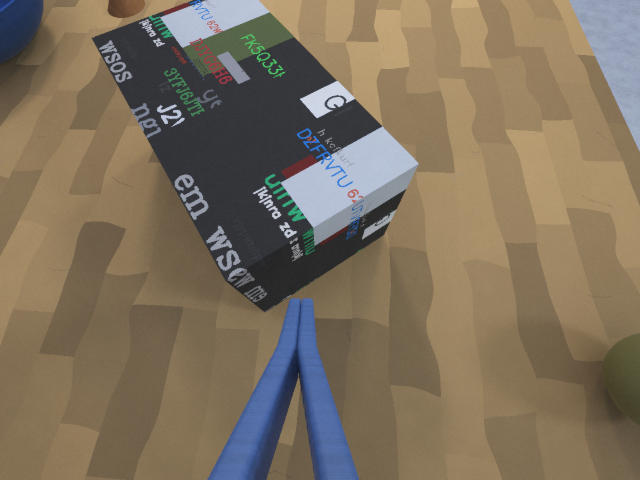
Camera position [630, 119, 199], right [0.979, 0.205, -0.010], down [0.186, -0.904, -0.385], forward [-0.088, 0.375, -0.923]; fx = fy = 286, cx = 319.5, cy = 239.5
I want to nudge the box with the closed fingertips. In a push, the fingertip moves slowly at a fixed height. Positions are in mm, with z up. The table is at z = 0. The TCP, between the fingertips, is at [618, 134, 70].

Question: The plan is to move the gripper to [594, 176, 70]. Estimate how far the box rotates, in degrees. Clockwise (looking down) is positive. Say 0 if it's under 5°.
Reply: 0

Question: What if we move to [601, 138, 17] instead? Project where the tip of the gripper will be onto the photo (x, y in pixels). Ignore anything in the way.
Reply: [283, 315]

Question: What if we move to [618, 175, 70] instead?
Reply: [320, 233]

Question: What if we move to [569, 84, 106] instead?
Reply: [80, 440]
